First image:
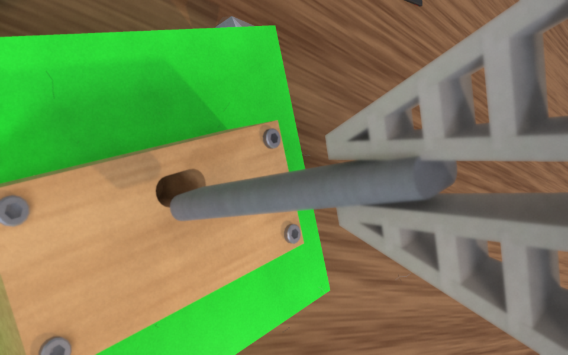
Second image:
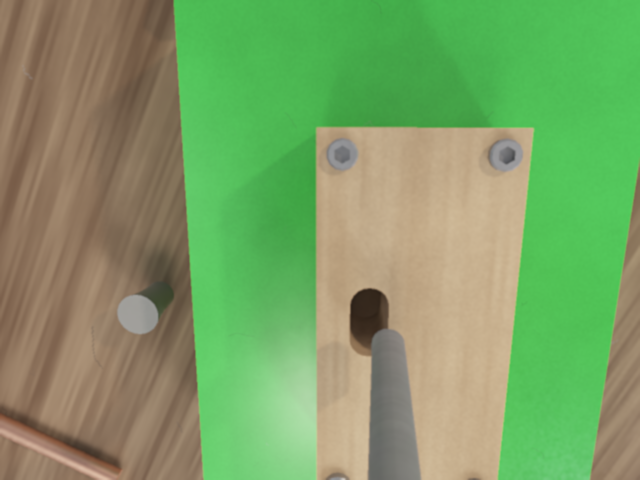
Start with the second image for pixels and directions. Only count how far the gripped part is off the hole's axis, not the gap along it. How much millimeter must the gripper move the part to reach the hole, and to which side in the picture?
3 mm to the left

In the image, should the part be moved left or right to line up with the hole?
Left

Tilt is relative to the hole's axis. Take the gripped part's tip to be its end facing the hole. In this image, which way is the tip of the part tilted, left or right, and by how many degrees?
Right, 4 degrees

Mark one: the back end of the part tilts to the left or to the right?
left

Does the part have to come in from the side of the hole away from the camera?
Yes

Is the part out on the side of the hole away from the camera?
Yes

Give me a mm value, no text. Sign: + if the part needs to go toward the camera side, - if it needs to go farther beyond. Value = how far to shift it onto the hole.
5
